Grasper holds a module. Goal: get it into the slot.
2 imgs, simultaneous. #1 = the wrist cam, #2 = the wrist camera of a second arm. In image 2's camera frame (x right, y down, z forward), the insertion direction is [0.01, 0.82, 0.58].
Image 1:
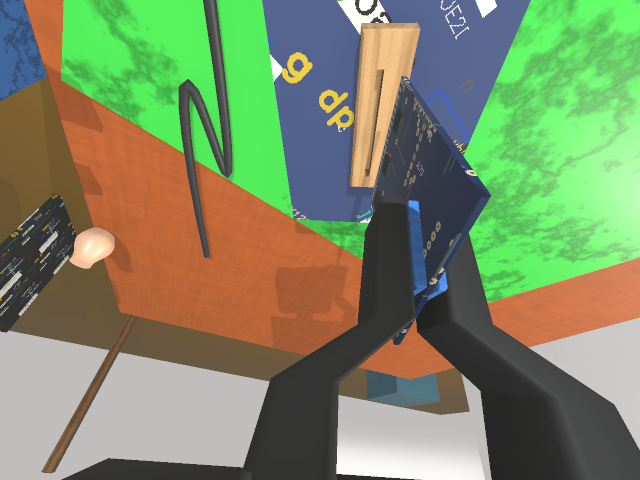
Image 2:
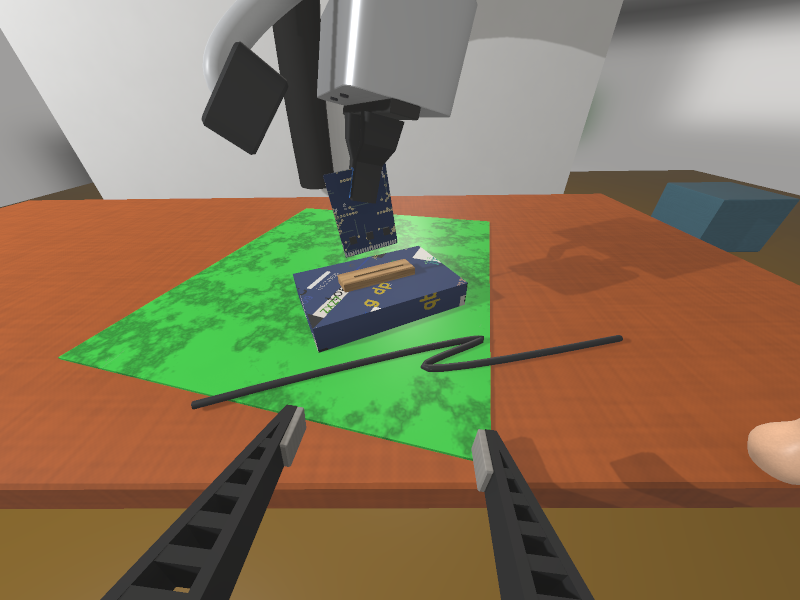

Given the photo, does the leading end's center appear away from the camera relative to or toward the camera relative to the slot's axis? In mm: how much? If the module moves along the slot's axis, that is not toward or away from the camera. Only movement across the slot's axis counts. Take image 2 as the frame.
away, 1.9 mm
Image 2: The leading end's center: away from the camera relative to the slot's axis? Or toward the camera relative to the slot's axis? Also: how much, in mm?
away, 1.9 mm
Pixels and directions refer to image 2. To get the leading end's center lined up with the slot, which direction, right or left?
right
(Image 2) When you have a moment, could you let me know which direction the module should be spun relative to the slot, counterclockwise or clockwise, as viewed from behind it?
Counterclockwise
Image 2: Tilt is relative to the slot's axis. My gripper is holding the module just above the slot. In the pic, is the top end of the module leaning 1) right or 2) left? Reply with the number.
2
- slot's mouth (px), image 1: x=372, y=131
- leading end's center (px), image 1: x=385, y=147
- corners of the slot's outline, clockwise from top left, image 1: x=376, y=69, x=384, y=69, x=369, y=176, x=363, y=176
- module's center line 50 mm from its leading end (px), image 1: x=414, y=245
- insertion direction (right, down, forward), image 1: [0.09, -0.77, 0.63]
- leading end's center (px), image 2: x=372, y=250
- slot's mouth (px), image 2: x=379, y=270
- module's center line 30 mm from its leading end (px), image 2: x=364, y=214
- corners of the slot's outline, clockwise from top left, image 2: x=353, y=276, x=403, y=264, x=404, y=265, x=354, y=277
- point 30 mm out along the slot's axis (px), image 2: x=377, y=237
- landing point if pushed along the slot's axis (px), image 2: x=373, y=269
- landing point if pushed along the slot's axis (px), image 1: x=382, y=121
